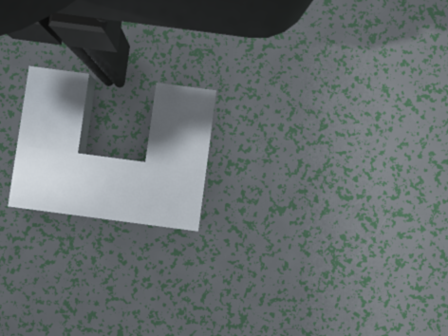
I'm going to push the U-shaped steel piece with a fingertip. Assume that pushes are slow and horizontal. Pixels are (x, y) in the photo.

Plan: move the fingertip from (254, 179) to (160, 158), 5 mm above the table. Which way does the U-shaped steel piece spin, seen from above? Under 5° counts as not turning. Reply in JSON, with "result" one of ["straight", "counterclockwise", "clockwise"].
{"result": "straight"}
